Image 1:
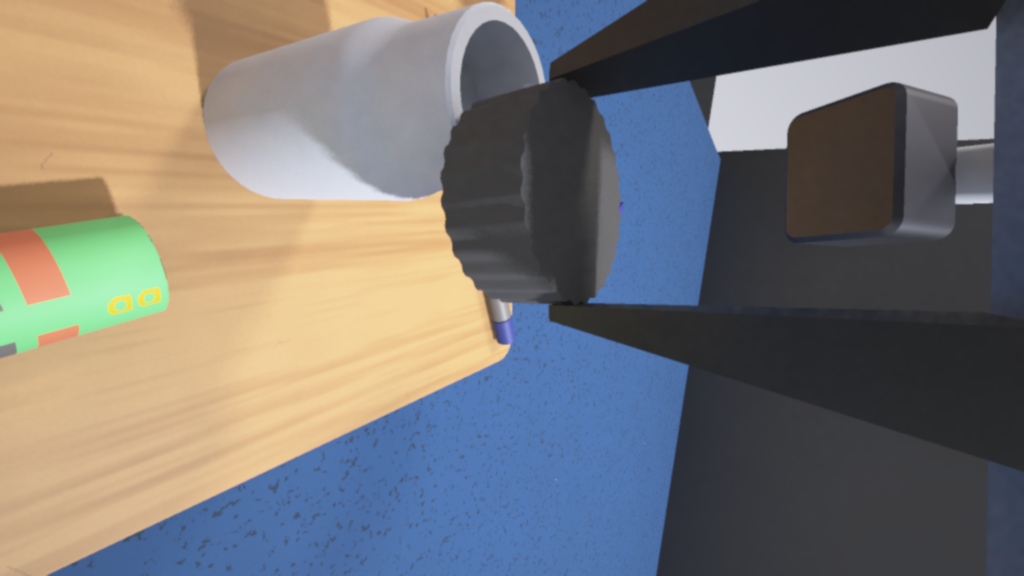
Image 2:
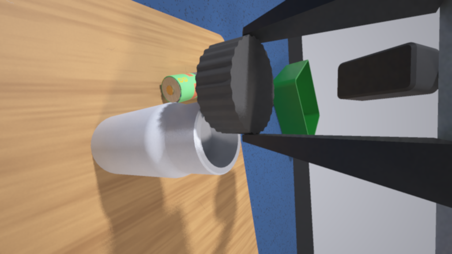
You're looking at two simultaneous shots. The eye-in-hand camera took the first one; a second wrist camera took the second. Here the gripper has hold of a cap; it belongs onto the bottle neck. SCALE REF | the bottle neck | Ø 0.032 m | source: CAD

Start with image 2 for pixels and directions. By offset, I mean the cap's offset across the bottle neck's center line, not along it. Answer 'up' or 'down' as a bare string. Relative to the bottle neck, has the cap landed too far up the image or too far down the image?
up
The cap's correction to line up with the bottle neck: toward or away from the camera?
Toward
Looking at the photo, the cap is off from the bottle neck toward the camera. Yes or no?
No
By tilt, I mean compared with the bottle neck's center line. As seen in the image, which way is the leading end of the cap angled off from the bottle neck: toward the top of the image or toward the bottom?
top
